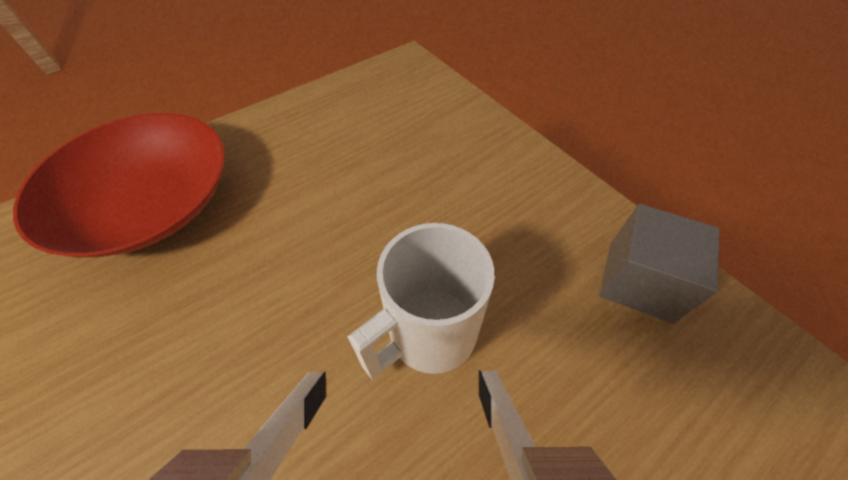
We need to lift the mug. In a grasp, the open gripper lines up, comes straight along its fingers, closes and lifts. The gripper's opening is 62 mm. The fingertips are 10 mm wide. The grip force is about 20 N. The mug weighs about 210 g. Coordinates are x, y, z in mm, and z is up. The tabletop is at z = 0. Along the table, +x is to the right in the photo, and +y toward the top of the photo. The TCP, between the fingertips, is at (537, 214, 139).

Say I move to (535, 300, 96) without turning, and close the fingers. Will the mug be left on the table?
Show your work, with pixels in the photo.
Open fingertips: (357, 258) and (456, 257)
Their height above the table: 96 mm
Way in: clear.
The fingers overlap it by 3 mm from their tips.
Width at the pads: 5 mm
Once gripped, the pads press on it head-on.
Weight: about 210 g
Center of mass: (427, 312)
The pads can hold that.
Answer: No

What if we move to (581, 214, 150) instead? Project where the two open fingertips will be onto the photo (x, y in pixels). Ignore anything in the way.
(434, 376) and (596, 375)

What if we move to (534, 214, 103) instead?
(337, 402) and (465, 401)

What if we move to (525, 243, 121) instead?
(319, 331) and (446, 330)

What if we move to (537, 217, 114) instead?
(339, 389) and (472, 388)

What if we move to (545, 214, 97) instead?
(361, 405) and (485, 404)

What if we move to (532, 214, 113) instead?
(328, 397) and (462, 396)

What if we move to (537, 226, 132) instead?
(333, 357) and (474, 356)
